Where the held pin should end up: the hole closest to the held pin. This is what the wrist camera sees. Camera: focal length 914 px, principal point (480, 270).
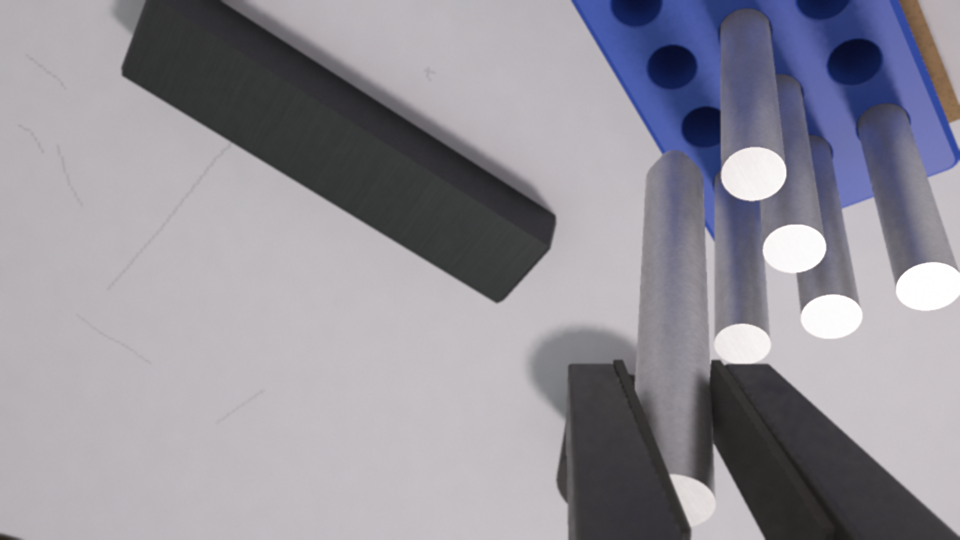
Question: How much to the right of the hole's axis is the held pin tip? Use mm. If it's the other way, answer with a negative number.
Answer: 1.6
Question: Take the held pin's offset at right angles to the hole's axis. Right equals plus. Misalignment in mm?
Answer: 1.6 mm
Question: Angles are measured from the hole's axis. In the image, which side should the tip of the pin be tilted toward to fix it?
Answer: Right
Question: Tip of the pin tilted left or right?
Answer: Left
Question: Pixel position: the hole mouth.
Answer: (672, 68)
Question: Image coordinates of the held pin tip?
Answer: (674, 163)
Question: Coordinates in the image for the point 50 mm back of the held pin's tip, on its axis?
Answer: (672, 388)
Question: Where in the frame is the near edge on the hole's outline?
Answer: (673, 45)
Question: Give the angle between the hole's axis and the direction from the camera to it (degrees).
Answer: 26°
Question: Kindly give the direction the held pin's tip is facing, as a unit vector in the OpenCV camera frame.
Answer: [0.17, -0.61, 0.77]
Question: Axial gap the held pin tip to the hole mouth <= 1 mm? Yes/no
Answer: No
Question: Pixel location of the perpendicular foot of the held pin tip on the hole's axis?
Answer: (664, 162)
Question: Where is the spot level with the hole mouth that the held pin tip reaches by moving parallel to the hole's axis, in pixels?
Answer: (680, 69)
